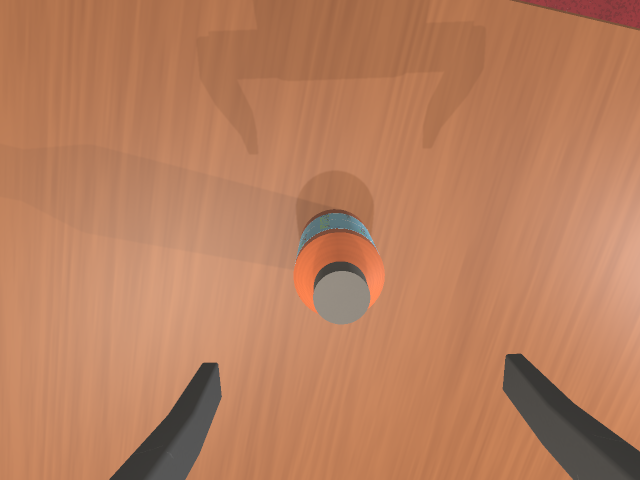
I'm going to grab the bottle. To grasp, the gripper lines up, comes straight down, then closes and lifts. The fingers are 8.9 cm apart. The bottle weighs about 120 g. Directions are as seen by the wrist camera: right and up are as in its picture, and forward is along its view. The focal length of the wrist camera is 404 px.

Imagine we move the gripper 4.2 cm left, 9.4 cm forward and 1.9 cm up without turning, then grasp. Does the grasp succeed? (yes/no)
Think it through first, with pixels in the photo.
Open fingertips: (185, 285) and (348, 280)
Their height above the table: 7.9 cm
Way in: a finger hits the bottle at (351, 309).
Answer: no
